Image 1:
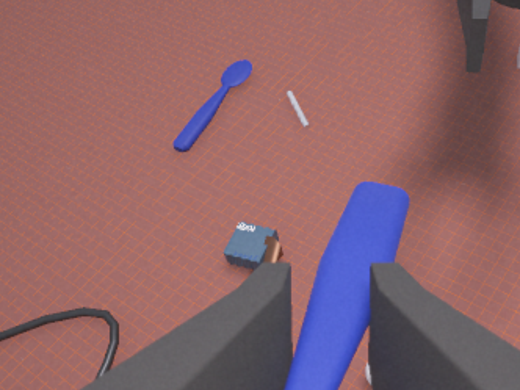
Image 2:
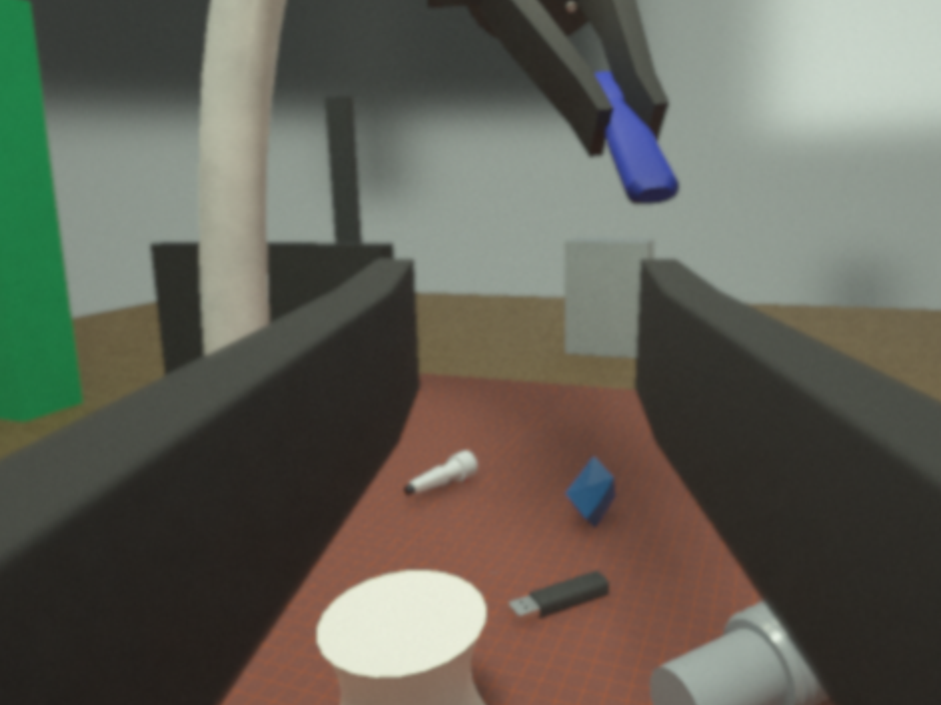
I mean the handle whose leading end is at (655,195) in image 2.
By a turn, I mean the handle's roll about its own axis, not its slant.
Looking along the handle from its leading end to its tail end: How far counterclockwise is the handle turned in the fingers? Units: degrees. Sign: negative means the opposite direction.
+7
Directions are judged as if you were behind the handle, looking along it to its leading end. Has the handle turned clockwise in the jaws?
Yes
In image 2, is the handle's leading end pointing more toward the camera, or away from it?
Toward
